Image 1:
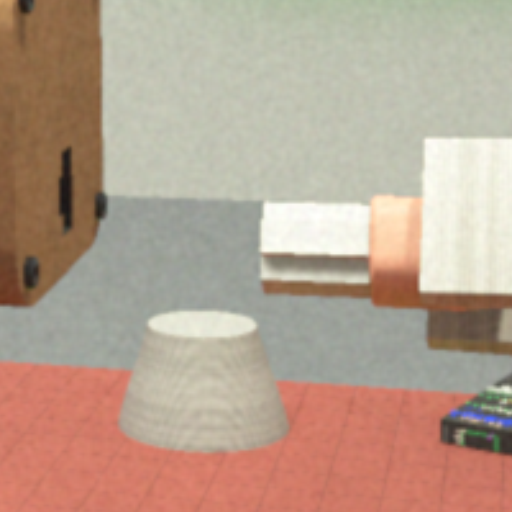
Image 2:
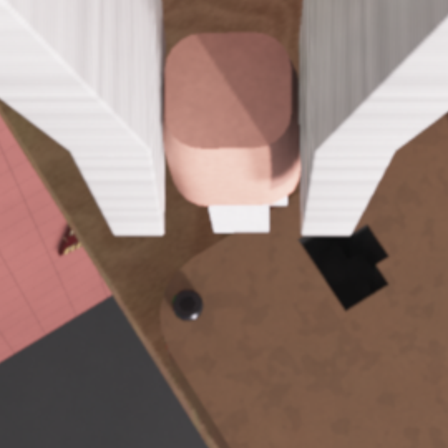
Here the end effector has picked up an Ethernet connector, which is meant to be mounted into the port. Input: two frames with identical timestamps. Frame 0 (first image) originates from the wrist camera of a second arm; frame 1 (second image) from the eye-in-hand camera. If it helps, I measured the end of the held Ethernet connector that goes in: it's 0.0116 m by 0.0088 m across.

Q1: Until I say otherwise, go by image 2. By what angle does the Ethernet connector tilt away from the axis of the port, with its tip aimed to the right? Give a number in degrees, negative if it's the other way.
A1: 1
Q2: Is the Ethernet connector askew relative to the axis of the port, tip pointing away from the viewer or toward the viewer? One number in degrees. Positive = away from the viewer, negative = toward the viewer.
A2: 1
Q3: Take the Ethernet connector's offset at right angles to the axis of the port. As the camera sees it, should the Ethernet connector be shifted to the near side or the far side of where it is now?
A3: the near side
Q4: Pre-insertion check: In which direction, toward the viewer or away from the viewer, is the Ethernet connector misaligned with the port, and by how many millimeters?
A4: Away from the viewer, 1.7 mm
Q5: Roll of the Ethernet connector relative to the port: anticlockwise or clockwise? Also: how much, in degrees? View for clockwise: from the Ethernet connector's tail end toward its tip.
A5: 32° clockwise
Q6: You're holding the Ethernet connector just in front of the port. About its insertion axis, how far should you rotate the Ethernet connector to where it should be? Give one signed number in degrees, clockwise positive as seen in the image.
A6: -32°
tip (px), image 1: [263, 248]
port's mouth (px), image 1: [67, 190]
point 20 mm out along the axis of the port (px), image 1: [207, 195]
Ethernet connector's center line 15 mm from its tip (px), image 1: [371, 252]
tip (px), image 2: [241, 186]
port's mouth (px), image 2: [343, 261]
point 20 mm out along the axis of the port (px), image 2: [350, 221]
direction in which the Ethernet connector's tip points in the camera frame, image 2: [0.05, 0.20, 0.98]
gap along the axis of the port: 26.6 mm
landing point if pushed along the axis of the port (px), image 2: [245, 244]
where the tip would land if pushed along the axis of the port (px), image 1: [82, 241]
